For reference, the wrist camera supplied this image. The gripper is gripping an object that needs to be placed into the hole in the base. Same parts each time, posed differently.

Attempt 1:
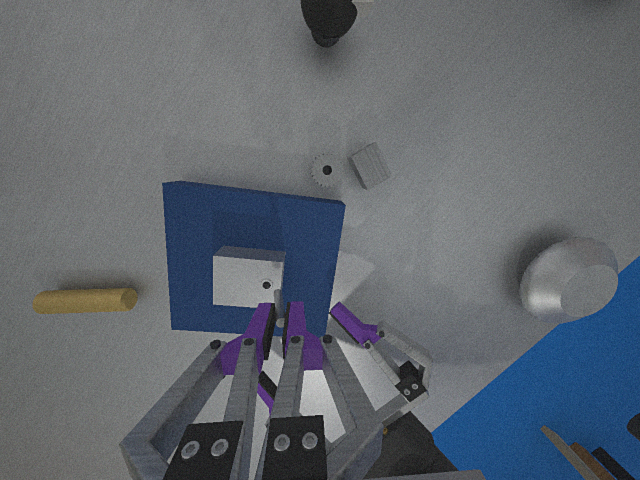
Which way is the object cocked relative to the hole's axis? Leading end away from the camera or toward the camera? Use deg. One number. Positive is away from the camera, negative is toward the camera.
6
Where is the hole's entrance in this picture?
(266, 285)
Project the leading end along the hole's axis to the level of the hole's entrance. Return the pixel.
(279, 284)

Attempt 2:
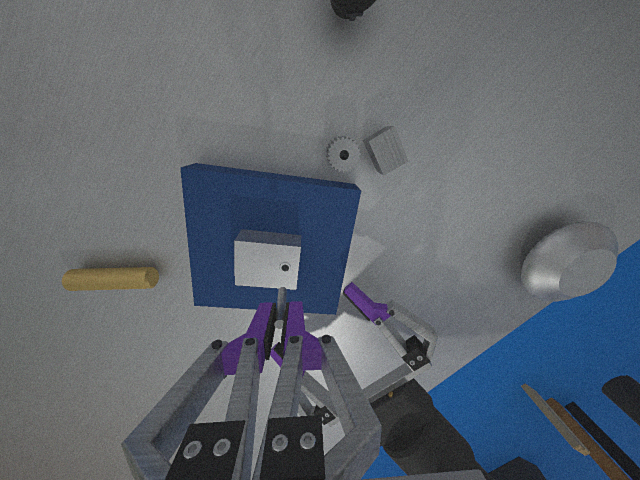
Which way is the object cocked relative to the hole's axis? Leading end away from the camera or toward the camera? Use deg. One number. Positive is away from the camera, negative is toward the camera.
7
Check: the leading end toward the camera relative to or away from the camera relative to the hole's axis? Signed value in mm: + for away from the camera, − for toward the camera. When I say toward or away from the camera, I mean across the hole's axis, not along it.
3.7
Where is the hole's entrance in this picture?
(285, 268)
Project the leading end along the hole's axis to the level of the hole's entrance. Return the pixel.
(285, 272)

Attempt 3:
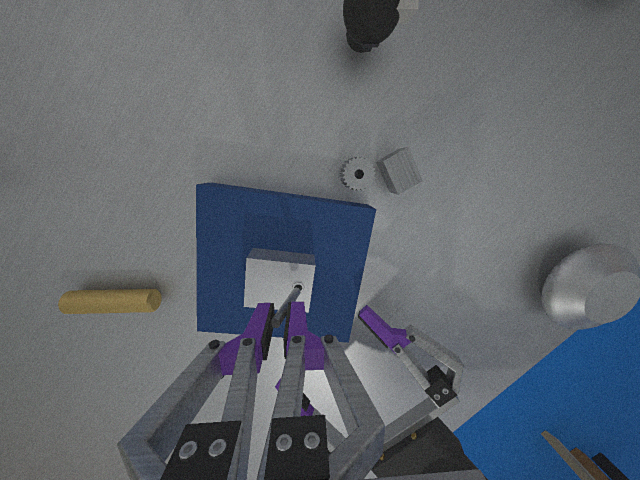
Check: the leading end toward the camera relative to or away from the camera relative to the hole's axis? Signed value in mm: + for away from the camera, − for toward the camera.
-2.8
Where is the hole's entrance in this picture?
(298, 288)
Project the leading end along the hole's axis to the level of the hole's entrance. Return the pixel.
(297, 284)

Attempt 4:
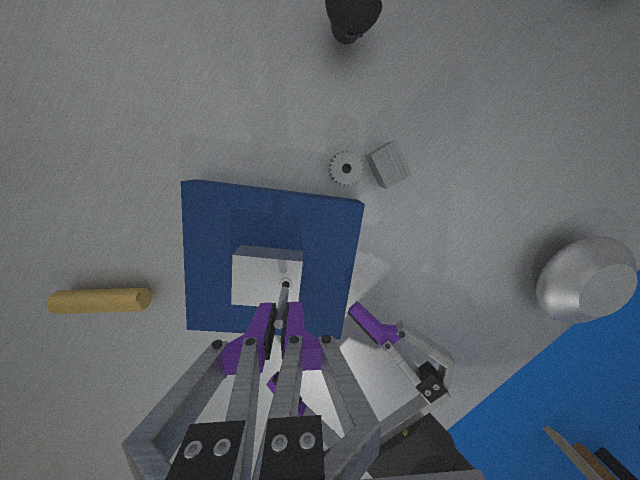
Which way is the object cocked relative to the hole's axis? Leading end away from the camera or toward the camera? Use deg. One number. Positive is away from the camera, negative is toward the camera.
0
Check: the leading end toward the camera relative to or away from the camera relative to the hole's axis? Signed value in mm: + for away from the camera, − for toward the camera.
0.0
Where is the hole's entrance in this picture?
(285, 284)
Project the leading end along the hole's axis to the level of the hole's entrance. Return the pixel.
(285, 284)
